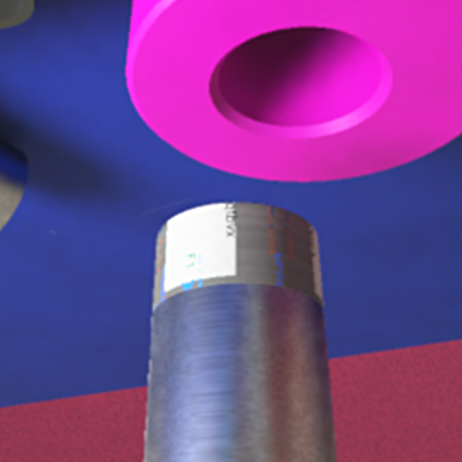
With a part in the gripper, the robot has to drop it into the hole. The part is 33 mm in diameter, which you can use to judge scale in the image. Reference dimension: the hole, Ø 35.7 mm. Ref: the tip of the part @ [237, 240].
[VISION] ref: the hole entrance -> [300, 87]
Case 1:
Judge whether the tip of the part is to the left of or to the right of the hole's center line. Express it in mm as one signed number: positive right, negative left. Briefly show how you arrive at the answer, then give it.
Leading end at [237, 240], hole at [300, 87]
Gap along the axis ≈ 28.8 mm
Pushed straight in, it lands at [235, 125]
Its miss has a component of 66.3 px left
Scale that way ≈ 4.46 px/mm
Offset = 66.3 / 4.46 = 14.9 mm
So: -14.9
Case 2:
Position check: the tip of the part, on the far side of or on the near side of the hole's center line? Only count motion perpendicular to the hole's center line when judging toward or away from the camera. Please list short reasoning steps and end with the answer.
Leading end at [237, 240], hole at [300, 87]
Gap along the axis ≈ 28.8 mm
Pushed straight in, it lands at [235, 125]
Its miss has a component of 34.5 px to the far side
Scale that way ≈ 2.62 px/mm
Offset = 34.5 / 2.62 = 13.2 mm
So: far side
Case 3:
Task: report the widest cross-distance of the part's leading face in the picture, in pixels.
160 px
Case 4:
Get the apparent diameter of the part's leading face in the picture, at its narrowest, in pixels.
72 px
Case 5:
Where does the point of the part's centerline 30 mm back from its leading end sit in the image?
[239, 393]
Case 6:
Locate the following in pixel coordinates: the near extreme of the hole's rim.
[300, 33]
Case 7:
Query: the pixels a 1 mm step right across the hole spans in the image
4.6
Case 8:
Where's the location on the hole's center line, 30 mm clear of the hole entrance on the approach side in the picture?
[310, 212]
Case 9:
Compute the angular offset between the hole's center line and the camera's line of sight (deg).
53 degrees
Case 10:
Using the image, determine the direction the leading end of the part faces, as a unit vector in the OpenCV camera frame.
[-0.01, -0.77, 0.64]
